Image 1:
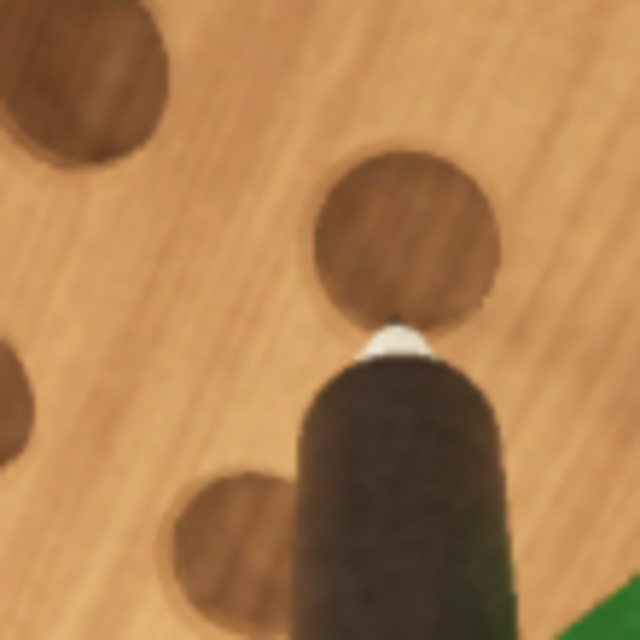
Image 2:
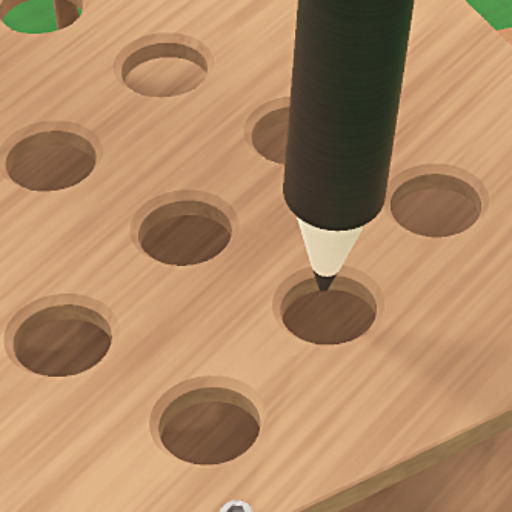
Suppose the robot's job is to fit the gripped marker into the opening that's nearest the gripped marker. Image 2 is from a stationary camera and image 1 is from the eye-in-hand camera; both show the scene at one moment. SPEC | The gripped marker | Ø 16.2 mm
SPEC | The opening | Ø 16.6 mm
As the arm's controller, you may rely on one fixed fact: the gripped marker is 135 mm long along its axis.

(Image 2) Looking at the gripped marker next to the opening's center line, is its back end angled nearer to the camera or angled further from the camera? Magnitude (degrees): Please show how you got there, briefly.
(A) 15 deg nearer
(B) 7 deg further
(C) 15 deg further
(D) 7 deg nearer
Leading end at [323, 287]
50 mm back along its center line: [346, 81]
If it were straight, that would be at [314, 53]
The difference has a component of 25.6 px nearer to the camera
At about 4.37 px/mm, that's 25.6 / 4.37 = 5.9 mm
Its back end leans asin(5.9 / 50) = 7° that way, so its leading end points further from the camera
Answer: D
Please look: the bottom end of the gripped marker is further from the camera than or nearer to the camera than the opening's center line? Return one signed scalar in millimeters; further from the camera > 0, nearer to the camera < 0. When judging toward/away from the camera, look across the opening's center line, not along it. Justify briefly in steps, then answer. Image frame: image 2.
Image 2: leading end at [323, 287], opening at [328, 304]
Image 1: leading end at [396, 325], opening at [405, 253]
Let g be the gap along the axis, d the offset away from image 2's camera, and s the offset to the right in image 2
s ≈ -0.7 mm
In image 2 it looks 2.7 mm out along the axis: 0.69 g + 0.73 d = 2.7
In image 1 it looks 5.7 mm out along the axis: 0.28 g - 0.8 d - 0.53 s = 5.7
Solving: g = 8.0 mm, d = -3.9 mm
Answer: -3.9
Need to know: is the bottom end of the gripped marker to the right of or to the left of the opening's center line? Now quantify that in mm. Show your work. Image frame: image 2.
Leading end at [323, 287], opening at [328, 304]
Gap along the axis ≈ 8.0 mm
Pushed straight in, it lands at [324, 320]
Its miss has a component of 4.3 px to the left
Scale that way ≈ 5.85 px/mm
Offset = 4.3 / 5.85 = 0.7 mm
Answer: Left, 0.7 mm
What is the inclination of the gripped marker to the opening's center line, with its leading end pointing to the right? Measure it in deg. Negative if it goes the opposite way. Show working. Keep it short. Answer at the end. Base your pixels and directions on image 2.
Leading end at [323, 287]
50 mm back along its center line: [346, 81]
If it were straight, that would be at [314, 53]
The difference has a component of 31.3 px to the right
At about 6.78 px/mm, that's 31.3 / 6.78 = 4.6 mm
Its back end leans asin(4.6 / 50) = 5° that way, so its leading end points to the left
Answer: -5
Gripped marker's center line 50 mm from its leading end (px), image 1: [402, 603]
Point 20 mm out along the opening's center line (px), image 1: [379, 321]
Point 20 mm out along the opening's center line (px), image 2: [325, 220]
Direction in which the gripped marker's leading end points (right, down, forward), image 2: [-0.12, 0.58, 0.81]
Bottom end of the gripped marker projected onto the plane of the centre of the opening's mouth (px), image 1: [405, 298]
